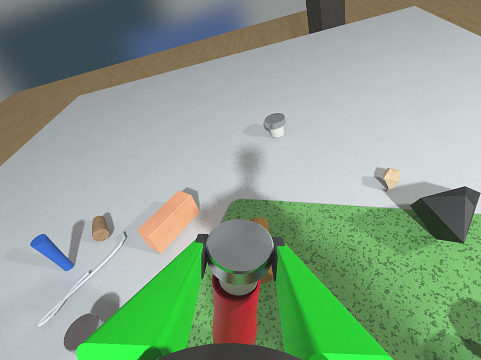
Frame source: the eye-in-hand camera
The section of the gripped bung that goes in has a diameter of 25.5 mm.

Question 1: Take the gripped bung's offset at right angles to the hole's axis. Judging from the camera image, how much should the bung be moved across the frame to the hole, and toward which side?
1.2 mm toward the left
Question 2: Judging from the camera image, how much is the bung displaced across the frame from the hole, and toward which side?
1.2 mm toward the right
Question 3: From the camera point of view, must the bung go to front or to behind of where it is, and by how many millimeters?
To front, 1.2 mm
